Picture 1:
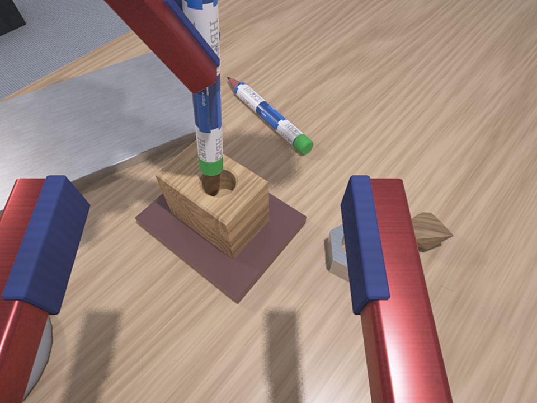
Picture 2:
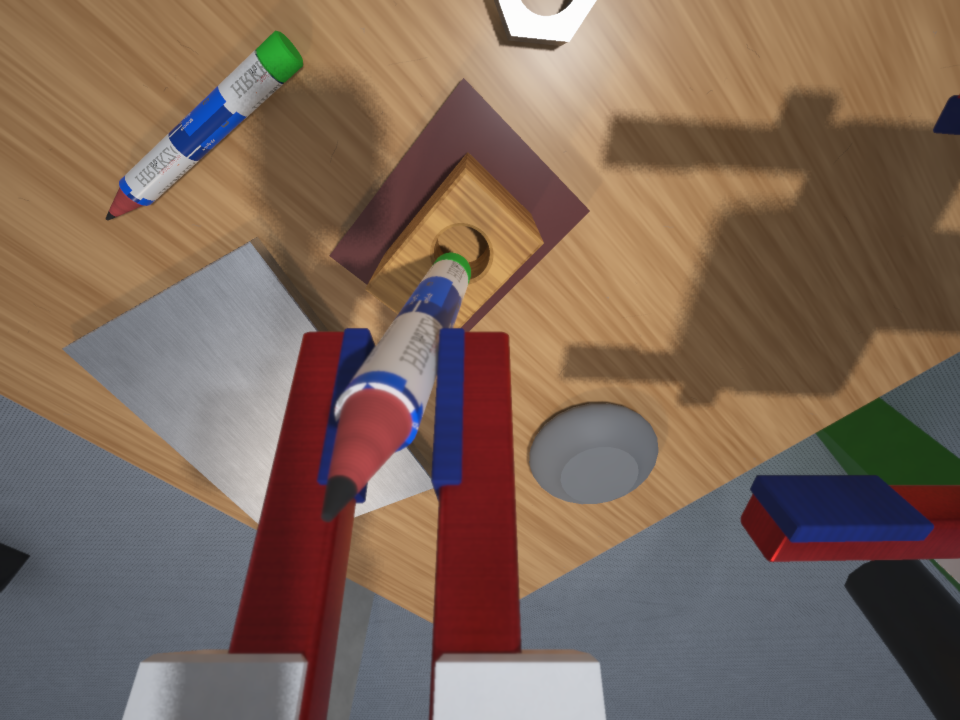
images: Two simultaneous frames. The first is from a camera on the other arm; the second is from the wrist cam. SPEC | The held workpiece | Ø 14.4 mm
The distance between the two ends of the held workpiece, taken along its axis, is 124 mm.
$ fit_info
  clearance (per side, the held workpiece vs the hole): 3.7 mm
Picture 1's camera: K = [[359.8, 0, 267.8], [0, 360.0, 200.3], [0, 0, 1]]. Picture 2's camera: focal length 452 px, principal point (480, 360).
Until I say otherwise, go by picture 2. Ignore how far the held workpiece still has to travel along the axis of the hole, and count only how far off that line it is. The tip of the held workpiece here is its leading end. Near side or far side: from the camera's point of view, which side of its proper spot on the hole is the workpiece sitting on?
Far side
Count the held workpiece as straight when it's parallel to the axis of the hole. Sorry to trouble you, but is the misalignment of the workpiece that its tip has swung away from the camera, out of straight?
Yes
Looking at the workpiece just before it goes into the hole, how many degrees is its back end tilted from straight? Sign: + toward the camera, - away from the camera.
+5°
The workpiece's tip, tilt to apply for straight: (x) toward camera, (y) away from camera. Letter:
x
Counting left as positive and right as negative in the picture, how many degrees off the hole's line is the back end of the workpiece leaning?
5°
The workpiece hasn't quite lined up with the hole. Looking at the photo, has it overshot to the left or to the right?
It has overshot to the left.
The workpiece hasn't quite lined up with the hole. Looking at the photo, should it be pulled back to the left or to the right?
It should be pulled back to the right.
